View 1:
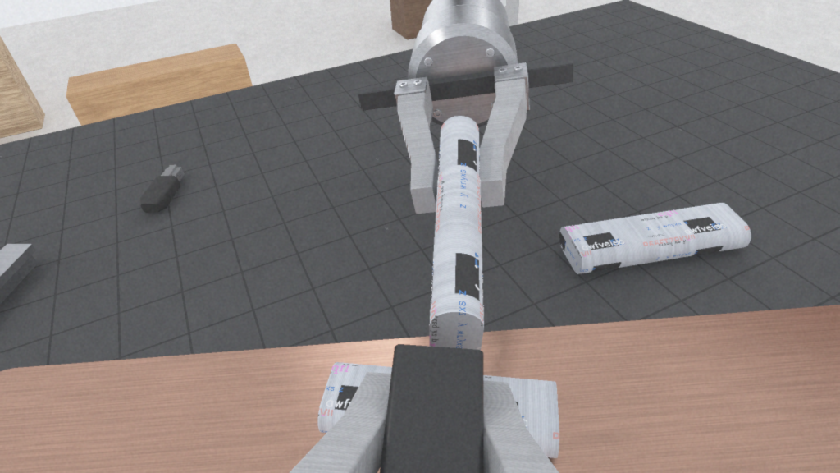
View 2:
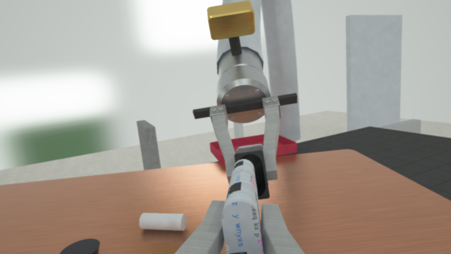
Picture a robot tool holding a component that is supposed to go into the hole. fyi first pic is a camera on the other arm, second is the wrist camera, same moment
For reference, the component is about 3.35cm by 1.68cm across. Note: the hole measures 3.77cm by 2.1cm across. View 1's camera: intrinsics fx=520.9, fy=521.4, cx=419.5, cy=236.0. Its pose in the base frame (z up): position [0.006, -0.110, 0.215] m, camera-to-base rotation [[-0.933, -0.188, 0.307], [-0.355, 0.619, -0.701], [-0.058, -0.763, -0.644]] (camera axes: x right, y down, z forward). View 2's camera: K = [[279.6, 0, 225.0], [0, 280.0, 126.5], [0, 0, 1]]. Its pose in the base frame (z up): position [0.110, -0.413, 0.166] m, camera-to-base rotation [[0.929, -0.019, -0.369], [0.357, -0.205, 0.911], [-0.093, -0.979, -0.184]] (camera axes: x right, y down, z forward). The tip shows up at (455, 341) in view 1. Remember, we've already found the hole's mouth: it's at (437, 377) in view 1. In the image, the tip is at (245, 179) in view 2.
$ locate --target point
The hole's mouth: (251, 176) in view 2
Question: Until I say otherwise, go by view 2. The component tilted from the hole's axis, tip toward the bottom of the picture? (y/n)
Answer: no

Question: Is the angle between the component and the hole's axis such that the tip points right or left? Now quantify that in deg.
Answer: 2° left

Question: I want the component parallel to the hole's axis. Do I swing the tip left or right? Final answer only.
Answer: right

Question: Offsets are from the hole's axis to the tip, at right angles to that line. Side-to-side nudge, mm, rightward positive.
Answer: 5.2 mm

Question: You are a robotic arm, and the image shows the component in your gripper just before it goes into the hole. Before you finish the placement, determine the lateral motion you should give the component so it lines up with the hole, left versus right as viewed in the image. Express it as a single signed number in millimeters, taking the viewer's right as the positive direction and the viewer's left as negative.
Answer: +5.2 mm

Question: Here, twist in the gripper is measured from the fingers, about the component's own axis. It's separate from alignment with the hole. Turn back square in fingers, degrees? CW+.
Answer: +11°

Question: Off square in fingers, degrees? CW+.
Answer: -11°

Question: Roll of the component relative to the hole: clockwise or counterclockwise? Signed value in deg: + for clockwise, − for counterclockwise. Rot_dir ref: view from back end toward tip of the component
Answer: 1

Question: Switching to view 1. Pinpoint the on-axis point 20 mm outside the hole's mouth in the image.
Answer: (440, 319)

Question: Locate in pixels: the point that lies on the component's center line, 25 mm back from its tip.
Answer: (456, 280)

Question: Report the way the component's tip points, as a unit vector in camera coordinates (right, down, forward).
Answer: [-0.06, 0.73, -0.68]

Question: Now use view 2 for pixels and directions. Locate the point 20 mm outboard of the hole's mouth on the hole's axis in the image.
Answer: (251, 180)

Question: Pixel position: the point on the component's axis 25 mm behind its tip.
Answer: (244, 188)

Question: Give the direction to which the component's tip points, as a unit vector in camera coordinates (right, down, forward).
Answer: [0.08, -0.07, 0.99]

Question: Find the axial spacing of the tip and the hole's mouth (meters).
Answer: 0.0123

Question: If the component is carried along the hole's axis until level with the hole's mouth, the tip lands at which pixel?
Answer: (245, 176)

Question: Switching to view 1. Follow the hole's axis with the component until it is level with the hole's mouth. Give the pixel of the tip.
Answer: (454, 378)

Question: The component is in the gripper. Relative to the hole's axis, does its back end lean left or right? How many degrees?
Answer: 1° left

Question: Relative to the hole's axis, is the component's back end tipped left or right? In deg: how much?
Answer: 1° left
